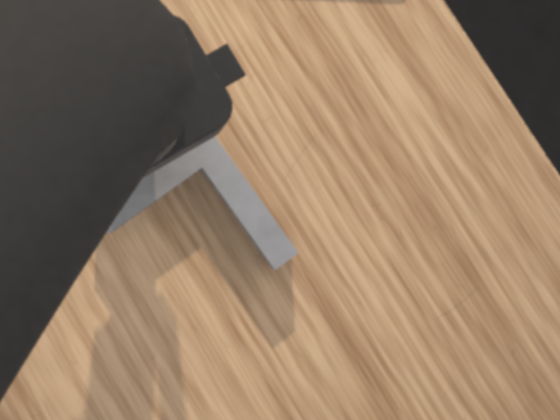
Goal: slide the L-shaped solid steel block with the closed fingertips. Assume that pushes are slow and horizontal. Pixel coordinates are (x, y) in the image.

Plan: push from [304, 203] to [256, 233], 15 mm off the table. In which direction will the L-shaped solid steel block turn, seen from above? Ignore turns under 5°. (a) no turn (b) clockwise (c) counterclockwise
b

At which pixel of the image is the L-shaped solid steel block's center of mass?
[200, 194]

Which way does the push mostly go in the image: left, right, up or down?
left
